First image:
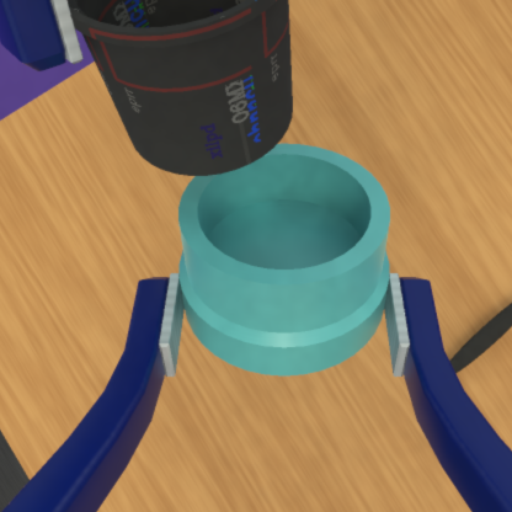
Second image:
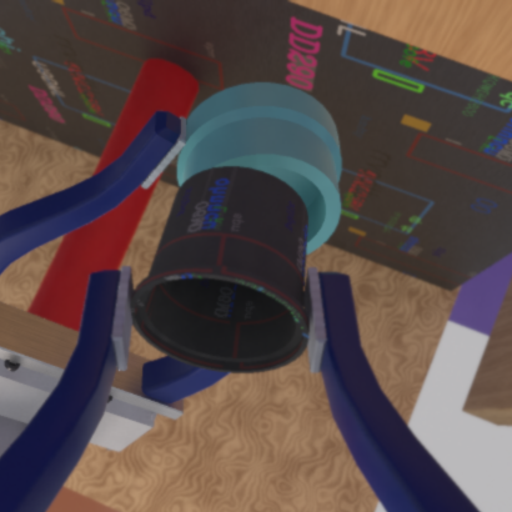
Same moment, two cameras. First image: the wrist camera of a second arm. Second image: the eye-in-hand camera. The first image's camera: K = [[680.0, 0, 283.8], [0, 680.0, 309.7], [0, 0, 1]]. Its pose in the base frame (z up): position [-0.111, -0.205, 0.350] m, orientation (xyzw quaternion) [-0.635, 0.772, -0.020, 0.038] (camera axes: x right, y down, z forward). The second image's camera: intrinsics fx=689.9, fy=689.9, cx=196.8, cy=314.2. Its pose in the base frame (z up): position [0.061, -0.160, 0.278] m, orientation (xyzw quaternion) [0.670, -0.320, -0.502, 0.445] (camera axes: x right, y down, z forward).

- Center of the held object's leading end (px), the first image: [210, 114]
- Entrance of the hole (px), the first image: [284, 207]
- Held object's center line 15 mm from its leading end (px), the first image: [191, 34]
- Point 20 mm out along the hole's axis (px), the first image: [284, 103]
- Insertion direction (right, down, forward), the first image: [0.00, 0.65, 0.76]
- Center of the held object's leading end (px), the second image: [240, 215]
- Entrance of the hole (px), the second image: [260, 215]
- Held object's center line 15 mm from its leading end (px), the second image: [228, 275]
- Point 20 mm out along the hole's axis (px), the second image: [262, 284]
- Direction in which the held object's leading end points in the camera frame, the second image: [0.18, -0.83, 0.53]
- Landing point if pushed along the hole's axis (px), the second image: [239, 170]
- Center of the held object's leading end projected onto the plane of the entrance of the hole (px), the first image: [216, 178]

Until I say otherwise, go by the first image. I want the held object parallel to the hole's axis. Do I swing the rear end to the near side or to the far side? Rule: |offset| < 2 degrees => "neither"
Far side

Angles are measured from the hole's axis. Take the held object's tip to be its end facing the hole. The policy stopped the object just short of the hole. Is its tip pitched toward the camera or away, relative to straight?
Its tip is pitched away from the camera.

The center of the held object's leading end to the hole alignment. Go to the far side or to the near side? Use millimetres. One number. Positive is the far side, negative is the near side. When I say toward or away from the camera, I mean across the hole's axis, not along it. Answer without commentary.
-8.5

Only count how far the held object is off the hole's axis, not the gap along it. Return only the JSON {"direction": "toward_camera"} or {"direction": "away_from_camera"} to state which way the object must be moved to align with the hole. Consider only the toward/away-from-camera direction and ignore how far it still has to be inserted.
{"direction": "toward_camera"}

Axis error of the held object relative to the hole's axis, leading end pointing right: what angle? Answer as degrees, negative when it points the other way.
6

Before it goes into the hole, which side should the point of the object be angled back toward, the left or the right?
It should be angled back toward the left.

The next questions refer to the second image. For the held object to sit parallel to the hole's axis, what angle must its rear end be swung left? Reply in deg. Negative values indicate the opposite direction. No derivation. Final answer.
-9

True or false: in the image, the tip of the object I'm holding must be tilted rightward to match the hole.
False
